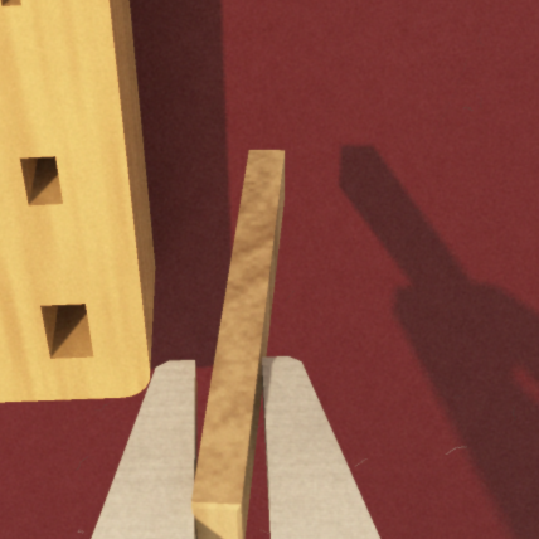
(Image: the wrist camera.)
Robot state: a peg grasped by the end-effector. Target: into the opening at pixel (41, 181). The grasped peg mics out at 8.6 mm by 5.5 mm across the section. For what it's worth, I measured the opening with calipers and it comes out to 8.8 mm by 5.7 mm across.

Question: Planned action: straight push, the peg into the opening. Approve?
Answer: Not yet. Tilt the peg's back end 7 deg right, pivoting on its tip. Shift the peg 35.7 mm left and 5.4 mm away from the camera. Then guide it straight in.
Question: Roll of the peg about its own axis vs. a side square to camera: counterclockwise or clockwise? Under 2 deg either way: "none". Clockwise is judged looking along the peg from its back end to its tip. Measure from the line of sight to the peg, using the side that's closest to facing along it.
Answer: counterclockwise
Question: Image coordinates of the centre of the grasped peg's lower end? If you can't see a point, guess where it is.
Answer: (267, 172)
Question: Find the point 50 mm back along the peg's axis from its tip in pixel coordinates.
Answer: (237, 386)
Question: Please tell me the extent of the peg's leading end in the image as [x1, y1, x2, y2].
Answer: [252, 150, 281, 193]
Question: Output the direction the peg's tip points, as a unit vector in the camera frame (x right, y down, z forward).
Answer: [0.13, -0.70, 0.71]
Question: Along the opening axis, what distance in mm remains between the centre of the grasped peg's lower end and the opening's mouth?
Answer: 1.8 mm
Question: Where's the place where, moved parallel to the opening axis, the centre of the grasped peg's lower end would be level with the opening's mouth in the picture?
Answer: (266, 166)
